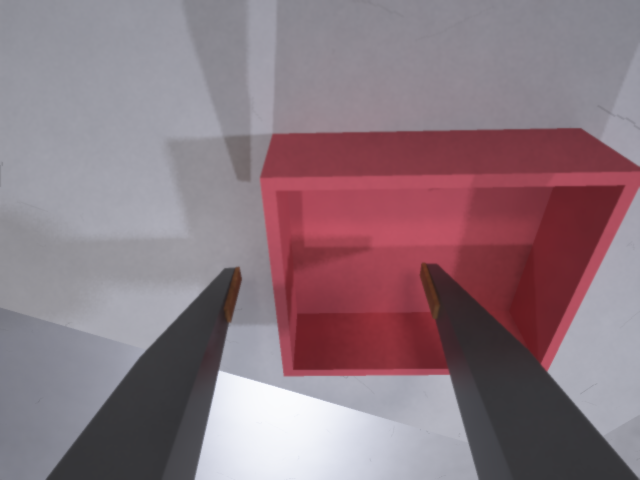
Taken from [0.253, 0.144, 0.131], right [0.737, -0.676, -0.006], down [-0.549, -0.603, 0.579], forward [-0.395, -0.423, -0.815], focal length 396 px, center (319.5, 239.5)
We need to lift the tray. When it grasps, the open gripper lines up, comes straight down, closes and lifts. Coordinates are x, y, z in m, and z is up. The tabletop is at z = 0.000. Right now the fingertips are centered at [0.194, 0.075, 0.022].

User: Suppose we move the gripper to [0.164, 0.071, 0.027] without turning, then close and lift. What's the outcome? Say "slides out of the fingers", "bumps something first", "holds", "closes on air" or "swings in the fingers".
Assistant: holds

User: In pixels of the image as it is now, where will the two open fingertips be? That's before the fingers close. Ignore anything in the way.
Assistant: [195, 325] and [362, 321]

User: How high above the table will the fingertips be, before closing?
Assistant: 0.027 m
